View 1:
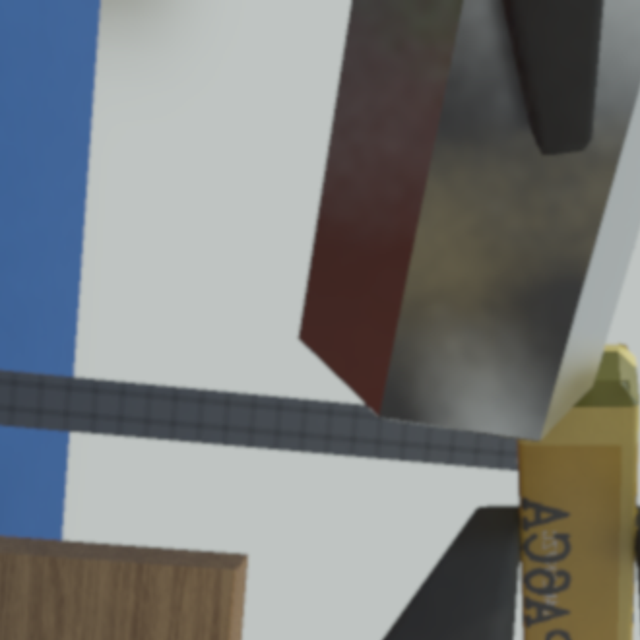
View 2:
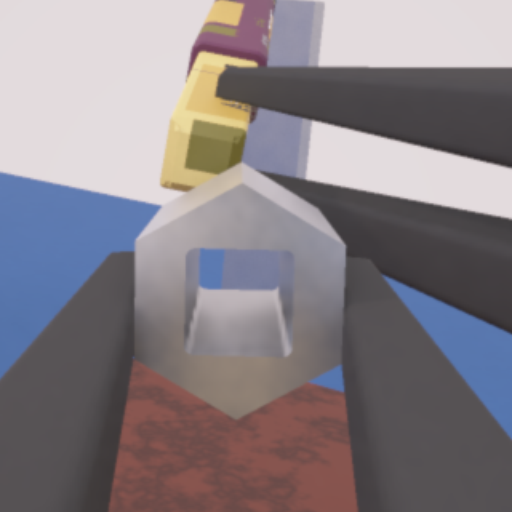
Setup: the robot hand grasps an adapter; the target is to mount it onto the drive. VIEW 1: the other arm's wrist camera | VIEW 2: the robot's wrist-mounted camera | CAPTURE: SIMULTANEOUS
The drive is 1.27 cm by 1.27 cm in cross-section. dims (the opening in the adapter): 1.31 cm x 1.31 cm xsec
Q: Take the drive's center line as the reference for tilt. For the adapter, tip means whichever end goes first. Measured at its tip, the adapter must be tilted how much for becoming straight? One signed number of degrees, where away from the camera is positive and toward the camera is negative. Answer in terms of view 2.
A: -14.8°

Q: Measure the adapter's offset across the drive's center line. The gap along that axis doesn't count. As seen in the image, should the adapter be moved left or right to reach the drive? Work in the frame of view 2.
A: Left

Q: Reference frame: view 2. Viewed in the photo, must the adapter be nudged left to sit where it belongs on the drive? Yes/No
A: Yes

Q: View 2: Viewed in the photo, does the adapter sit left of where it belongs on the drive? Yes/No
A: No

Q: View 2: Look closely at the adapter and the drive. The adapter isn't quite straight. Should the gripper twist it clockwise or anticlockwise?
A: clockwise

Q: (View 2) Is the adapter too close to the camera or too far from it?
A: Too far
